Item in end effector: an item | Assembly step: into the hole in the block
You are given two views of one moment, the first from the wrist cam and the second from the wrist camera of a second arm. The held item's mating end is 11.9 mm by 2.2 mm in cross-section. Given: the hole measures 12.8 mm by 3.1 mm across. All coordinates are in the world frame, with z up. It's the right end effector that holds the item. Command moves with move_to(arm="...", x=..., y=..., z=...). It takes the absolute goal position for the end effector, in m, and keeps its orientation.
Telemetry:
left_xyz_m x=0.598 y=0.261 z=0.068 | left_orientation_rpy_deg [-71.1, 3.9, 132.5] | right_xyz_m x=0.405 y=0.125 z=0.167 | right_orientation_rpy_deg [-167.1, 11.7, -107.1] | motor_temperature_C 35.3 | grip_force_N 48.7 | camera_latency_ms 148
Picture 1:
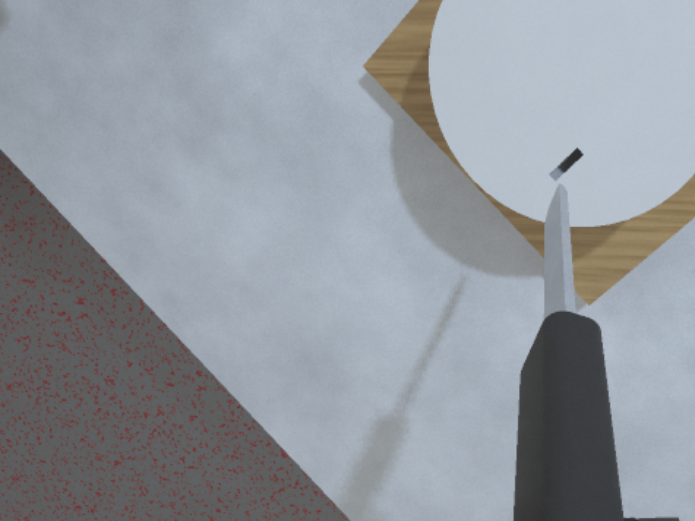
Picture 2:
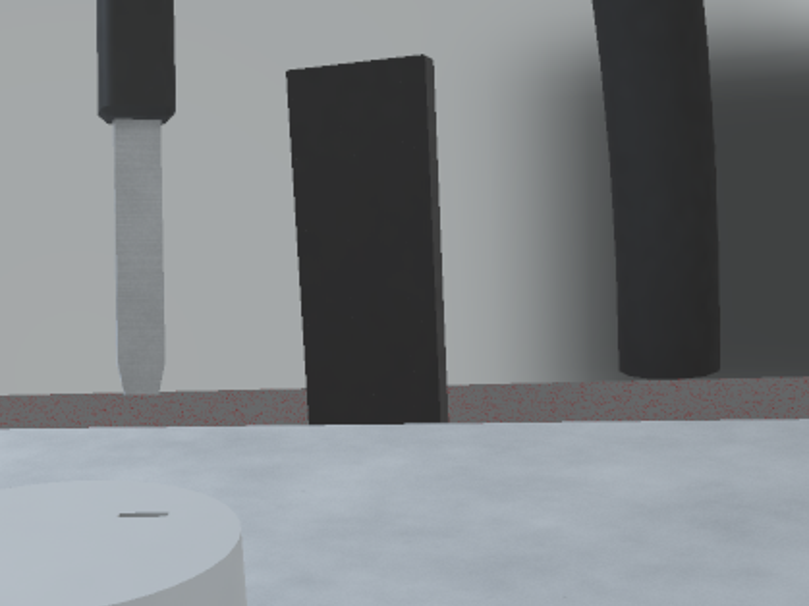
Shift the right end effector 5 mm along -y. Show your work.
Now at x=0.405 y=0.125 z=0.167
Move by x=0.000 y=-0.005 z=0.000
x: 0.405 + 0.000 = 0.405
y: 0.125 - 0.005 = 0.120
z: 0.167 + 0.000 = 0.167
Answer: move_to(arm="right", x=0.405, y=0.120, z=0.167)
